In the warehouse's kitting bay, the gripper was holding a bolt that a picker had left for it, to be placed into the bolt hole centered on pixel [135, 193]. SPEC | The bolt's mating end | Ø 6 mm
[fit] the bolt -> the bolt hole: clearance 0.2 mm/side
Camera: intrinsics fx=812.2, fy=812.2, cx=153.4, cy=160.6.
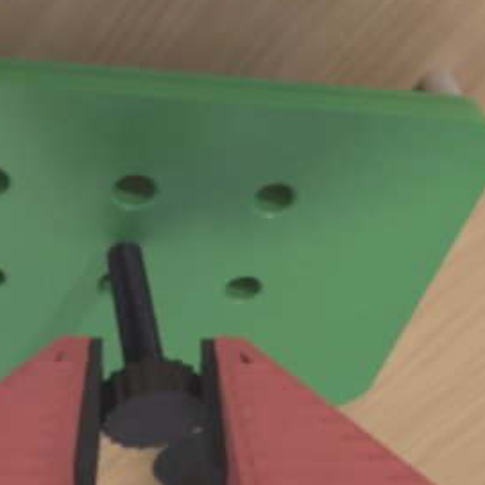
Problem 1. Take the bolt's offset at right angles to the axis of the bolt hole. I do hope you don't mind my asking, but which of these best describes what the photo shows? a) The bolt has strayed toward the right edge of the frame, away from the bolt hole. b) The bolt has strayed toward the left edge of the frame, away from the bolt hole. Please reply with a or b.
b
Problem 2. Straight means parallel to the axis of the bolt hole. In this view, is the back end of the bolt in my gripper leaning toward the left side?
No
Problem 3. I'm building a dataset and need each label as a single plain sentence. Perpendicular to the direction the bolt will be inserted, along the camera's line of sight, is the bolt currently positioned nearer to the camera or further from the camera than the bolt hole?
It is positioned further from the camera.
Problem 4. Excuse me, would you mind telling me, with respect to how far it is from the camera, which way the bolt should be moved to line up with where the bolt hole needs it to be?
Nearer the camera
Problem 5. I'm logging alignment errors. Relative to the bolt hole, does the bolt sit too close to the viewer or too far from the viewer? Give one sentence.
It sits too far from the viewer.
